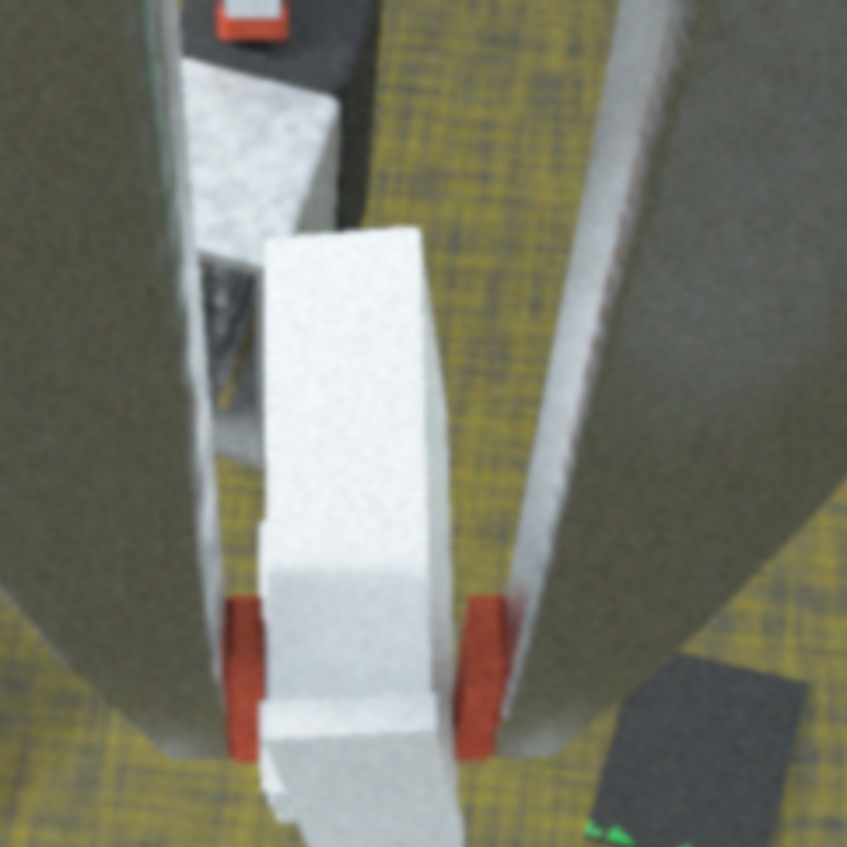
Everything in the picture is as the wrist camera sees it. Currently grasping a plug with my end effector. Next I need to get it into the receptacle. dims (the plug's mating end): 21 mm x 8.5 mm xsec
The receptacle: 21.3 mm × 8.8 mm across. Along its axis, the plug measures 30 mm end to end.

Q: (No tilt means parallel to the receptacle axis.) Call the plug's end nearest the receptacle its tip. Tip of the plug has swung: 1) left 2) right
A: 1
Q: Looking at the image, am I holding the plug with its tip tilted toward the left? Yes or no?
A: Yes
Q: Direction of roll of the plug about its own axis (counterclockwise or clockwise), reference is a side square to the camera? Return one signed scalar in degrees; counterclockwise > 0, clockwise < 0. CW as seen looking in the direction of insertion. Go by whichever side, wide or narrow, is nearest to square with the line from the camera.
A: +6
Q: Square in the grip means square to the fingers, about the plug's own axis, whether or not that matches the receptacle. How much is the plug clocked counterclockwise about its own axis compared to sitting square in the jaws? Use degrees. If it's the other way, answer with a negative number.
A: +7
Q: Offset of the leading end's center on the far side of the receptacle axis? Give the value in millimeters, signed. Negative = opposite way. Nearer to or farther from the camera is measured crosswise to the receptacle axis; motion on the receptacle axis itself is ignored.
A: -14.2
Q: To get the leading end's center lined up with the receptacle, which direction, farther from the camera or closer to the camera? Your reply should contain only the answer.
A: farther
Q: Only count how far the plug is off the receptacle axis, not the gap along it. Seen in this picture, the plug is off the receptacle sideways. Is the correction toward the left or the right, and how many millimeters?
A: Toward the left, 9.3 mm
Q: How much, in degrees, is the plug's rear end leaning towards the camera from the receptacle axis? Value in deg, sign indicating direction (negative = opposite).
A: -1
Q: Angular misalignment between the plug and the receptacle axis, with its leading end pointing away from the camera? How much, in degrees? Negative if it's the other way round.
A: -1
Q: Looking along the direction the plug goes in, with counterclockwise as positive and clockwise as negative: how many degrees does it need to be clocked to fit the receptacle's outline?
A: -8°
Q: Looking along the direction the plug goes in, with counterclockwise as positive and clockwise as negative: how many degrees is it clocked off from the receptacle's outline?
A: 8°
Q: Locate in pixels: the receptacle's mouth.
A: (192, 355)
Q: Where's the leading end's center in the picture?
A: (362, 328)
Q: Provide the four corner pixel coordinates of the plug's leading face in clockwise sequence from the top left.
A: (265, 236), (418, 225), (445, 407), (313, 416)
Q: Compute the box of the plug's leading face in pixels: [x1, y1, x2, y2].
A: [265, 225, 445, 416]
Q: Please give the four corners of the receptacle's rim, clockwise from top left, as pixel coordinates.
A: (119, 238), (257, 275), (256, 459), (135, 426)
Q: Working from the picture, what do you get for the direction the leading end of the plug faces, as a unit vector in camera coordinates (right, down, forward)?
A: [-0.02, -0.96, 0.29]
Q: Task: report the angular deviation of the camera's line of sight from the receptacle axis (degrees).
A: 59 degrees
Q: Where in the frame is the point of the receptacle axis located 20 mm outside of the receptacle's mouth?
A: (95, 617)
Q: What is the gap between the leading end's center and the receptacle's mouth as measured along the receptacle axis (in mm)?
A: 2.8 mm
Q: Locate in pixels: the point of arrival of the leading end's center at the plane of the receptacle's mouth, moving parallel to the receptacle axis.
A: (374, 290)
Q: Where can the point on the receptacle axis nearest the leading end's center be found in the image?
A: (179, 390)
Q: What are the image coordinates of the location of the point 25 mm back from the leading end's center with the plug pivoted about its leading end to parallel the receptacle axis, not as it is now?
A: (238, 691)
